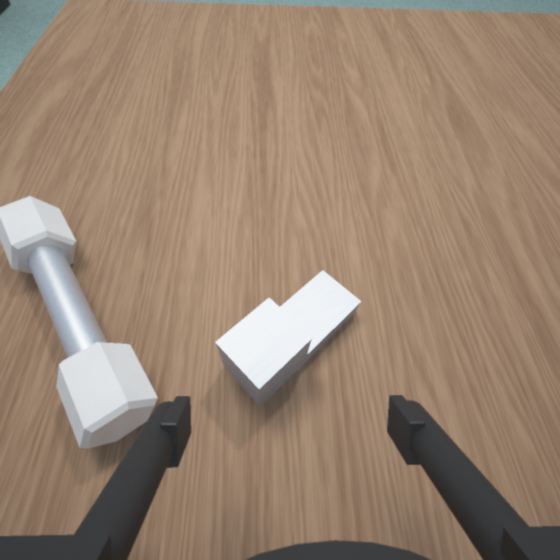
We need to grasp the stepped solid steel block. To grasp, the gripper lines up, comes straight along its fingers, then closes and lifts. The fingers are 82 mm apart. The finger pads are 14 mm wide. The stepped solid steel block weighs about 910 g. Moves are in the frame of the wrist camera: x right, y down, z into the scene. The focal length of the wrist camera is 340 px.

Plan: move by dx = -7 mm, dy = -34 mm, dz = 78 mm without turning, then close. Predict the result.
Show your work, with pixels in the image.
Open fingertips: (212, 313) and (339, 313)
Their height above the table: 40 mm
Way in: clear.
The fingers overlap it by 14 mm from their tips.
They meet a corner or a slope.
That's too steep for friction to hold.
Answer: It slips out as the fingers close.

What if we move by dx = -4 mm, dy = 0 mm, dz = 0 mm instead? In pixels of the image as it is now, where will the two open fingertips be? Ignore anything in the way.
(180, 414) and (377, 413)

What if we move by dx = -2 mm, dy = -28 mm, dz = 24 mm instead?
(199, 337) and (367, 337)

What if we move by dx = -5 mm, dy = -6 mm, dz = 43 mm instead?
(202, 371) and (353, 371)

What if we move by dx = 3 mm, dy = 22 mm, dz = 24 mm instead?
(210, 440) and (378, 439)
